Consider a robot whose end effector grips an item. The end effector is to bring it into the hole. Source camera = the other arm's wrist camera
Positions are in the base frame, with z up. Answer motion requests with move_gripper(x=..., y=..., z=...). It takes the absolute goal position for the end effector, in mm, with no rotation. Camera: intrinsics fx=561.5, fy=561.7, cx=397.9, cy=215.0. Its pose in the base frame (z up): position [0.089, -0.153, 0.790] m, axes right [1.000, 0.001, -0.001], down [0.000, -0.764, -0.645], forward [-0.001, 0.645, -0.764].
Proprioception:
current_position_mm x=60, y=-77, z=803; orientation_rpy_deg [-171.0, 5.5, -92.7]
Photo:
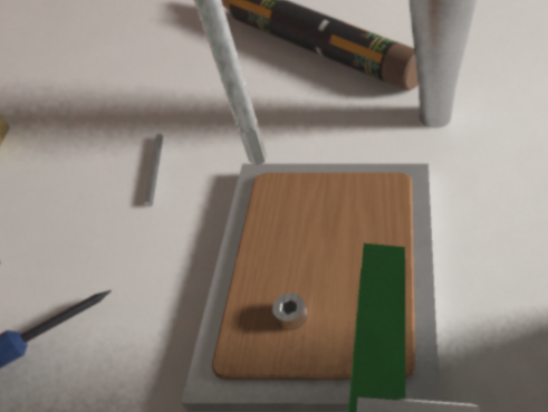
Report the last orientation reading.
[-171.0, 5.5, -92.7]
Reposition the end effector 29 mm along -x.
move_gripper(x=31, y=-77, z=803)
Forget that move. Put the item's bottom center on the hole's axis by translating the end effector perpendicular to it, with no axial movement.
move_gripper(x=58, y=-77, z=803)
